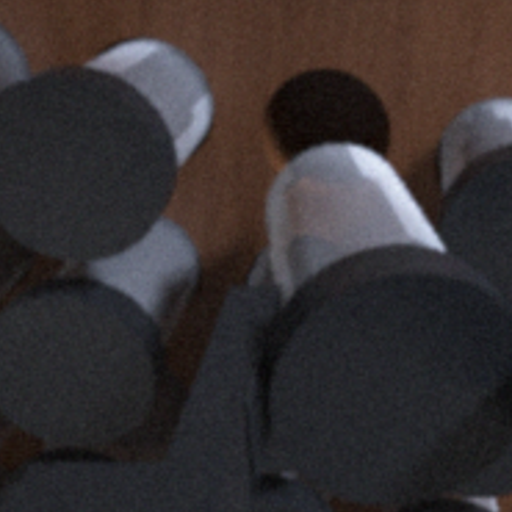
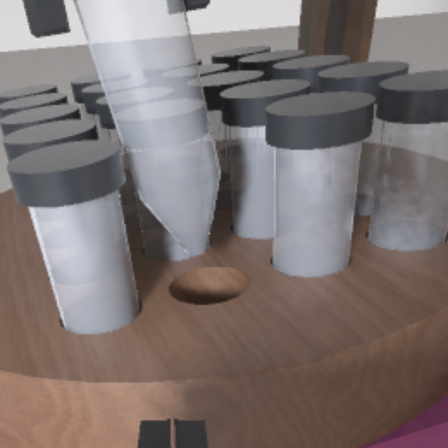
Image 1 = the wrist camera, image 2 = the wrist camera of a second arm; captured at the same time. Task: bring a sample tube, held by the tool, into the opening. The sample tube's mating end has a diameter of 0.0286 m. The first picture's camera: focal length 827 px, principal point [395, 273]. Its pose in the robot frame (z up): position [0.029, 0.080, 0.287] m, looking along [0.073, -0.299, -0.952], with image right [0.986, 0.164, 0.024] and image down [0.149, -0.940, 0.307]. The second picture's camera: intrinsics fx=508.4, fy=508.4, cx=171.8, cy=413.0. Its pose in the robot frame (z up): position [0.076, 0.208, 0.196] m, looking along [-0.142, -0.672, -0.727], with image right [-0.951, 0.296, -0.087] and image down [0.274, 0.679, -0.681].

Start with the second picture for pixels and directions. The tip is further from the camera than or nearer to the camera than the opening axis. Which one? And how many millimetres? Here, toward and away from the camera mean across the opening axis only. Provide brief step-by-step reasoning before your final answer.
The second picture: tip at [197, 250], opening at [209, 284]
The first picture: tip at [322, 176], opening at [326, 133]
Let g be the gap along the axis, d the offset away from the second picture's camera, and s the offset to the right in the second picture
s ≈ -3.0 mm
In the second picture it looks 12.7 mm out along the axis: 0.9 g + 0.44 d = 12.7
In the first picture it looks 9.6 mm out along the axis: 0.27 g + 0.95 d - 0.16 s = 9.6
Solving: g = 10.9 mm, d = 6.5 mm
=> further, 6.5 mm

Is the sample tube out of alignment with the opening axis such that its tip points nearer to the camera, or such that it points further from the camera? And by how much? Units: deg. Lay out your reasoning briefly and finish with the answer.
If it were straight, the sample tube would be seen about 67° from end-on
It's seen about 62° from end-on
Its tail end leans 67 - 62 = 5° nearer to the camera, so its tip points further from the camera
=> further, 5°
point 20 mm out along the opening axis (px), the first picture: [319, 157]
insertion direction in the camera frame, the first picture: [0.00, -0.42, 0.91]
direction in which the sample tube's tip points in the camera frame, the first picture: [-0.19, -0.40, 0.90]
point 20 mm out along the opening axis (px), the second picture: [204, 232]
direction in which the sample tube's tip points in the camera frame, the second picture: [0.28, 0.67, 0.69]
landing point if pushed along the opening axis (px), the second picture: [200, 277]
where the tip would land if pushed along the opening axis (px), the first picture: [326, 162]
